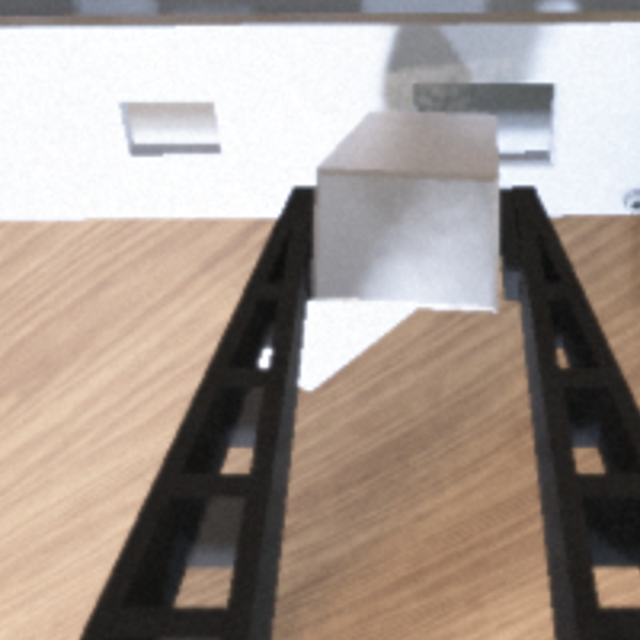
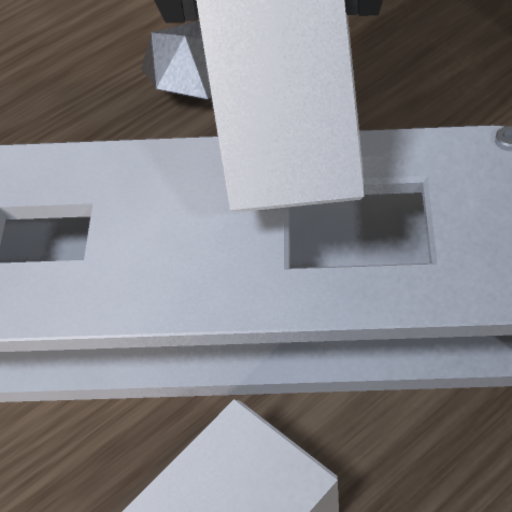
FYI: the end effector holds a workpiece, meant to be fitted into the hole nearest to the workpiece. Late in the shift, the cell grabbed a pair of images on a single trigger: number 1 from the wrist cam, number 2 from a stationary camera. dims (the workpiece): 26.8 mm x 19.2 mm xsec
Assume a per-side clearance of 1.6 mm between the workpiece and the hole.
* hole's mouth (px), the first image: (486, 126)
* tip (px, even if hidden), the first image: (431, 157)
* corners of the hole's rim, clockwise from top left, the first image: (417, 86), (557, 85), (551, 164), (418, 165)
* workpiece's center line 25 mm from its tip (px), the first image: (423, 183)
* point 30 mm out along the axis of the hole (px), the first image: (496, 231)
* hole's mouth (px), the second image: (357, 221)
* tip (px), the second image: (299, 193)
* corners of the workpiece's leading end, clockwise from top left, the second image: (244, 186), (359, 175), (359, 199), (235, 212)
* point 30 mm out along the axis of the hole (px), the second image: (357, 121)
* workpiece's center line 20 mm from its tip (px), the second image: (287, 97)
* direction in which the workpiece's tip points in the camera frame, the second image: [0.12, 0.91, 0.39]
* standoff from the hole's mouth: 9.8 mm
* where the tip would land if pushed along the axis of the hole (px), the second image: (301, 222)
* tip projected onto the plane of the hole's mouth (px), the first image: (430, 126)

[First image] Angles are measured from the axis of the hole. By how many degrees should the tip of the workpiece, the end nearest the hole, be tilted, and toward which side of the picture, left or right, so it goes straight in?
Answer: 2° to the left

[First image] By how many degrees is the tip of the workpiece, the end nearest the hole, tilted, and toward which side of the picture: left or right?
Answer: 2° to the right

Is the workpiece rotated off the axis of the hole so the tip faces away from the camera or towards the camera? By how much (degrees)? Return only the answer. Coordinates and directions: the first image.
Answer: 32° away

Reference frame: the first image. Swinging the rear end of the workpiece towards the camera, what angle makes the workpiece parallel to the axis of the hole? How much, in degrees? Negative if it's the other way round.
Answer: -32

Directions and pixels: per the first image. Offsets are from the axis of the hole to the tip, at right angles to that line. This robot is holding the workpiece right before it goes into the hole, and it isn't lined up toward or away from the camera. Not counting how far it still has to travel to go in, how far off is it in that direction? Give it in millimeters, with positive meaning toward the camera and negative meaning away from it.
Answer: +0.9 mm
